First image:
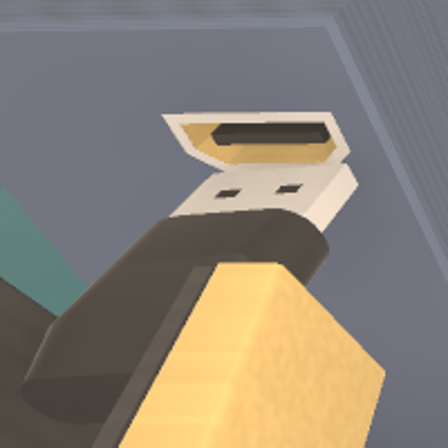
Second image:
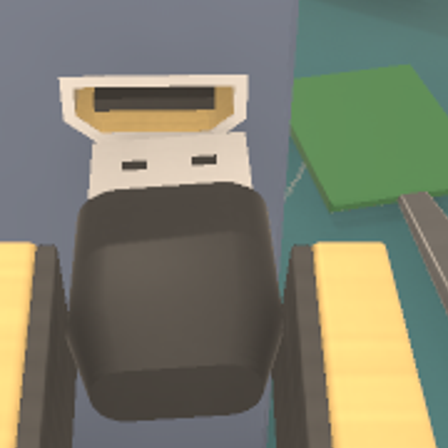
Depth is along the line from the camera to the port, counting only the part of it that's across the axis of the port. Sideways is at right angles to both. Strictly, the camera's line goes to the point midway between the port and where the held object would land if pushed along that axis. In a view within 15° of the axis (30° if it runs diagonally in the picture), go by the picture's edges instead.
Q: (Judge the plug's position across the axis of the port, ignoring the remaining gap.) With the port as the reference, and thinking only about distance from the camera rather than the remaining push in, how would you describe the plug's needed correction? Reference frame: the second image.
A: Closer to the camera
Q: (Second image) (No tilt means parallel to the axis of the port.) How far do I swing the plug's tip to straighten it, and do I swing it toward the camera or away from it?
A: 2°, toward the camera
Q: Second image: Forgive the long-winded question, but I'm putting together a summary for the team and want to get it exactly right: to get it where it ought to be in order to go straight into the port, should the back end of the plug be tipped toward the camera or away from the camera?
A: Away
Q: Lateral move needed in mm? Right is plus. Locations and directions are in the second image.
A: -1.5 mm
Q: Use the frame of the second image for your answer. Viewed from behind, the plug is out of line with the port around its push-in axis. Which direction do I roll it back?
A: Clockwise
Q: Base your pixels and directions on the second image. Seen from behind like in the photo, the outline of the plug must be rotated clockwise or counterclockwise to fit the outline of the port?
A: clockwise
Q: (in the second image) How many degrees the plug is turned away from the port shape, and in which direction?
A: 4° counterclockwise
